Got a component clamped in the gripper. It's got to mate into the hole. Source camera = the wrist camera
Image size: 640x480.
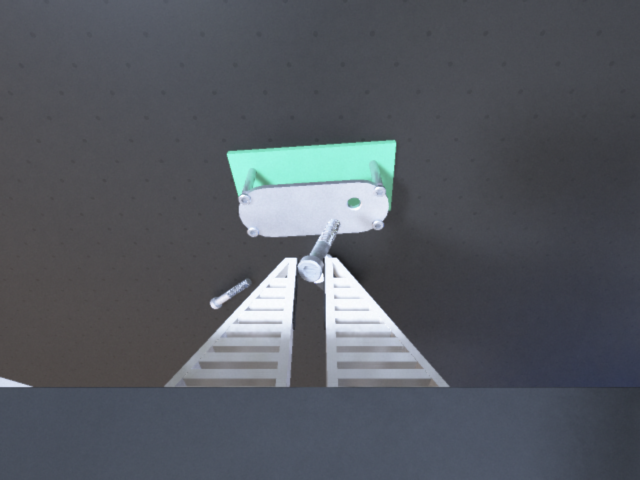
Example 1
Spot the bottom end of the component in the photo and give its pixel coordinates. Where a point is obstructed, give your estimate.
(334, 224)

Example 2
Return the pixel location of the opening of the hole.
(354, 203)

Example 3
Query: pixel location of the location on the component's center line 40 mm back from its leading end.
(310, 268)

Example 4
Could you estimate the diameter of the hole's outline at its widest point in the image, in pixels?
14 px

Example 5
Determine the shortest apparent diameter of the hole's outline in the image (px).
11 px

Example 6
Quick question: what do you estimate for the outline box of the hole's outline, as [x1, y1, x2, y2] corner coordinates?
[347, 198, 360, 209]

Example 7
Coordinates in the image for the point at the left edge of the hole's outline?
(347, 204)

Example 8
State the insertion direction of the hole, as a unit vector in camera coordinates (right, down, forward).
[0.00, -0.67, 0.74]

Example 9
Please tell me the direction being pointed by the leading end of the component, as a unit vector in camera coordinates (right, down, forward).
[0.25, -0.44, 0.86]

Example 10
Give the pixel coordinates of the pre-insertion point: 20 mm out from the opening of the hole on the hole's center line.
(357, 228)

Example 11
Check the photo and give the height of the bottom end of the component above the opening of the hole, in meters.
0.0250 m

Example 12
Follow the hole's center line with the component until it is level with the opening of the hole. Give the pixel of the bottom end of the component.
(332, 193)

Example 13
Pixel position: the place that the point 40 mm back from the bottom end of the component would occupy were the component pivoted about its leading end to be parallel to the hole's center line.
(337, 291)

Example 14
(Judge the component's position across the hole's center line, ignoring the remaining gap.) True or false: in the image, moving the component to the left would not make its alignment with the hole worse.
False

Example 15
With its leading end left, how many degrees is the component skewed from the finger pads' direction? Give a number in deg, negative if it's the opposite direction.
-14

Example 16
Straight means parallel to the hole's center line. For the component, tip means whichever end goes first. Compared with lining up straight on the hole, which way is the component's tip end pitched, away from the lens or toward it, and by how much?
Away from the lens, 16°

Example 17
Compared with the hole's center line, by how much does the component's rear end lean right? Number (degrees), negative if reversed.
-13

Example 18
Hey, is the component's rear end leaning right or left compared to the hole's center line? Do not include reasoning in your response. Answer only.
left

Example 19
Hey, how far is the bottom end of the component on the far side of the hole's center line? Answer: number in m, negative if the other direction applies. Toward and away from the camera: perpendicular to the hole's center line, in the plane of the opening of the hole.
-0.0078

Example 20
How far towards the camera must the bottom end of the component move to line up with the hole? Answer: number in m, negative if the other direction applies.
-0.0078
